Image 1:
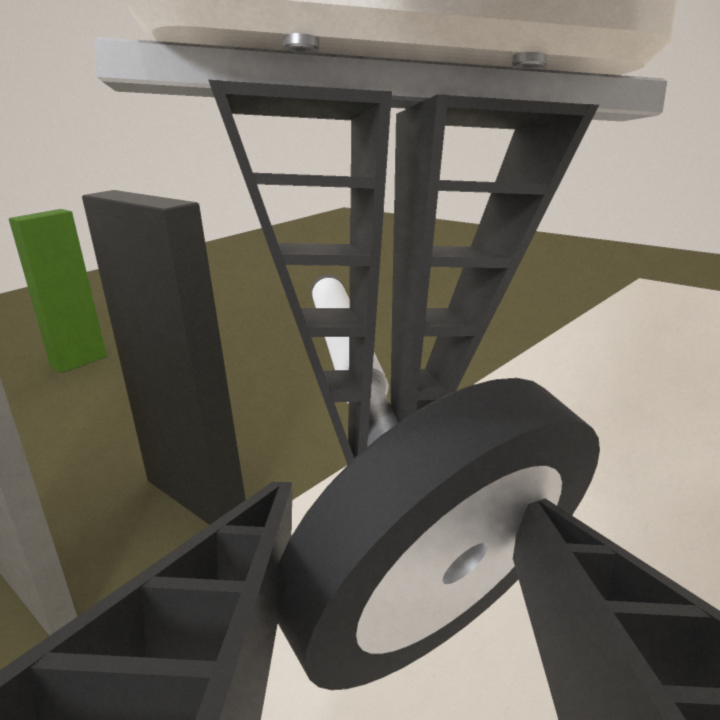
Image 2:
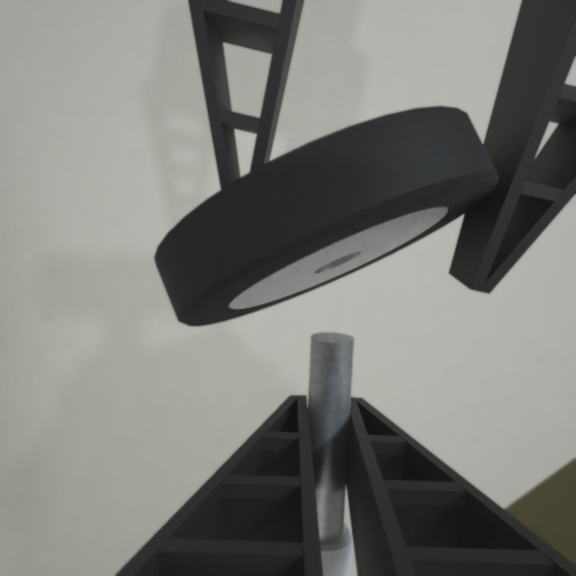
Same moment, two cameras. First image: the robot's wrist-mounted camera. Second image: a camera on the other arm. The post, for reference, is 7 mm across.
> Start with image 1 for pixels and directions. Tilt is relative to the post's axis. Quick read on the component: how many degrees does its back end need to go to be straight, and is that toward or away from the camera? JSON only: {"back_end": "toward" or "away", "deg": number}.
{"back_end": "toward", "deg": 24}
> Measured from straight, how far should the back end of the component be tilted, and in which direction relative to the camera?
24°, toward the camera
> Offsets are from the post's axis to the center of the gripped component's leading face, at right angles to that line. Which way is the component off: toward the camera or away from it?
Toward the camera, 2.8 mm.
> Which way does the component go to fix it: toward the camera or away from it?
Away from the camera, 2.8 mm.
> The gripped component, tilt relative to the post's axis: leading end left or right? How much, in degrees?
17° left
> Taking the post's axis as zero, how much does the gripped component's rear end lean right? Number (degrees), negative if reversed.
+17
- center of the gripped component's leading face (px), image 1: (422, 512)
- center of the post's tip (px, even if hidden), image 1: (401, 481)
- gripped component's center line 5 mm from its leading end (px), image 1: (444, 538)
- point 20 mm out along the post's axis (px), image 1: (433, 565)
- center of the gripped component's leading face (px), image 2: (337, 262)
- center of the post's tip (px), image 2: (332, 337)
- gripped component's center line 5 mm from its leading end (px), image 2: (324, 233)
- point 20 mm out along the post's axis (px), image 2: (338, 212)
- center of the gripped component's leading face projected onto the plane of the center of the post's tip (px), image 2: (333, 342)
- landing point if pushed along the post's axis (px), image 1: (403, 465)
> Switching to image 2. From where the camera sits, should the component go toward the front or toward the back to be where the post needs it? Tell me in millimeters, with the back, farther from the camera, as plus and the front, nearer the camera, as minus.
+3.0 mm
